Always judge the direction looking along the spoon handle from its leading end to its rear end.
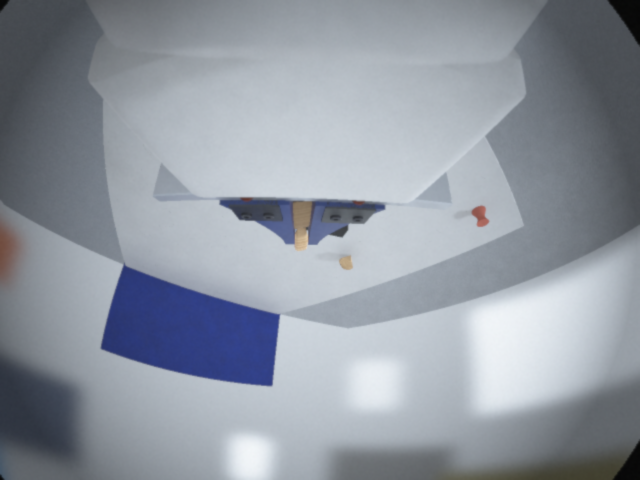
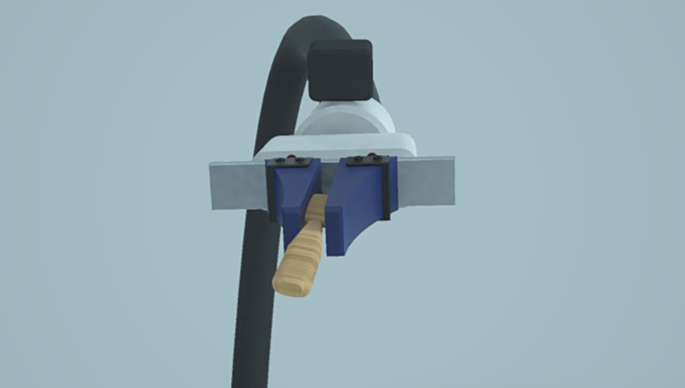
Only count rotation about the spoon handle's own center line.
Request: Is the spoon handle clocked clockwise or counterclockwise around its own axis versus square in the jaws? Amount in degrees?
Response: 13° clockwise
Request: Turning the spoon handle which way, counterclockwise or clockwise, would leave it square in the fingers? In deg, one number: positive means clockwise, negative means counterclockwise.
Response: -13
